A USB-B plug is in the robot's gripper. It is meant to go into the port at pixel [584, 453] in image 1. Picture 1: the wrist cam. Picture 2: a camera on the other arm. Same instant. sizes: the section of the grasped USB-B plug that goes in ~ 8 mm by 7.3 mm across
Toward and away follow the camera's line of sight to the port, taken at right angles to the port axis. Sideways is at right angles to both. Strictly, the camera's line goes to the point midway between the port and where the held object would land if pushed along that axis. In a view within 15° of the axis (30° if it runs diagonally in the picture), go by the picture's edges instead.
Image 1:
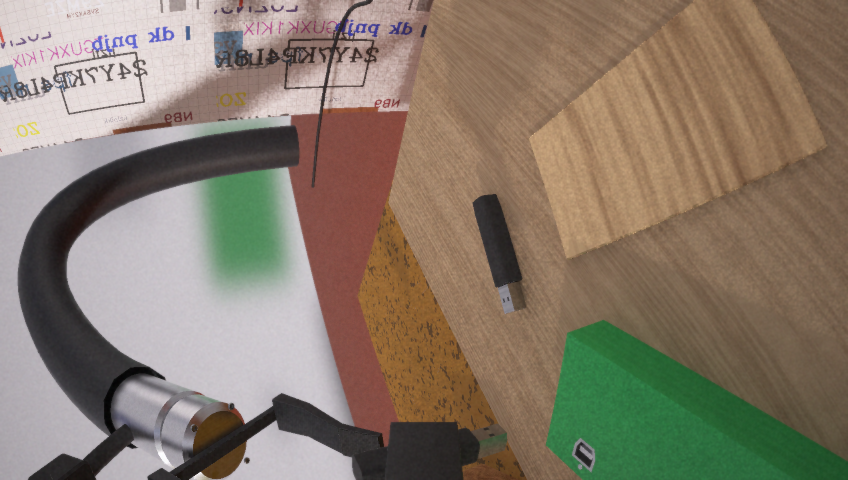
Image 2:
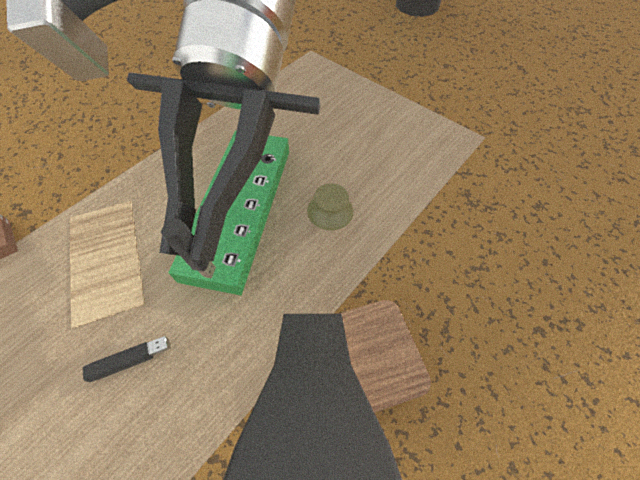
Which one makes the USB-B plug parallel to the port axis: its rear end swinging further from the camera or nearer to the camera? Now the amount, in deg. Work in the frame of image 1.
4° further

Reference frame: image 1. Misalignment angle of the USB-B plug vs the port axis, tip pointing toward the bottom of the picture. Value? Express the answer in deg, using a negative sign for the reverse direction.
4

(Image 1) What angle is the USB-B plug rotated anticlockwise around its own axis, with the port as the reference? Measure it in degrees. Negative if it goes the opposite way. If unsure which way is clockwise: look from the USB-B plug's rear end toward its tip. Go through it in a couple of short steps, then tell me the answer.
Across its tip, its midline runs from (494, 429) to (507, 442)
Matched to the port, that would run from (494, 429) to (507, 442)
So it's rolled about 0°
Answer: 0

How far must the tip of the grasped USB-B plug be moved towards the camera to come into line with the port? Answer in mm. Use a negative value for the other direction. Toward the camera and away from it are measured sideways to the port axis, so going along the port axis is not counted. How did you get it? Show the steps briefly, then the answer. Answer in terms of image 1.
Image 1: tip at (500, 435), port at (584, 453)
Image 2: tip at (208, 272), port at (230, 259)
Let g be the gap along the axis, d the offset away from image 1's camera, and s the offset downward in image 1
s ≈ -18.6 mm
In image 1 it looks 22.5 mm out along the axis: 0.81 g + 0.58 d + 0.04 s = 22.5
In image 2 it looks -2.0 mm out along the axis: 0.51 g - 0.84 d + 0.21 s = -2.0
Solving: g = 21.1 mm, d = 10.6 mm
Answer: 10.6

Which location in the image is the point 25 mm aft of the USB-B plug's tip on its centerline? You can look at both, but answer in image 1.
(436, 454)

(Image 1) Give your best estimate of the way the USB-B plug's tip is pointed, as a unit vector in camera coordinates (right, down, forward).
[0.90, -0.04, 0.43]

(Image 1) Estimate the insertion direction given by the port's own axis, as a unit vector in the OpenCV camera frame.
[0.90, -0.13, 0.41]

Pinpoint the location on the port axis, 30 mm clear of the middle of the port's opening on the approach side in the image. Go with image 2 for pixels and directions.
(220, 237)

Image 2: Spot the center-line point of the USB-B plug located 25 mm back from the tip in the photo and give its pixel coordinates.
(192, 252)

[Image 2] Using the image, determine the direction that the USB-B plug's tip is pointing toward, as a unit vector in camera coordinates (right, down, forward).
[0.09, 0.51, 0.85]

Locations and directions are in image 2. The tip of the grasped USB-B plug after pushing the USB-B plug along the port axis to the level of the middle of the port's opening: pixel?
(216, 285)

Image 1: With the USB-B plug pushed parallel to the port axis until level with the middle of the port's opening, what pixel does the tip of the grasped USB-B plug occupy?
(547, 416)

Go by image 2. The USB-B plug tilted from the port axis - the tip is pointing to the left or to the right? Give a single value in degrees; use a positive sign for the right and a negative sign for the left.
4

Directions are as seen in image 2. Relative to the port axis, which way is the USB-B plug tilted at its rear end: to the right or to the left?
Left

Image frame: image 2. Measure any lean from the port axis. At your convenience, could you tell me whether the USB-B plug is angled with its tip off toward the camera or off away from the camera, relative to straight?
Toward

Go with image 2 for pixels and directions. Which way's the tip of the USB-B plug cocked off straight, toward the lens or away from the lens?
Toward
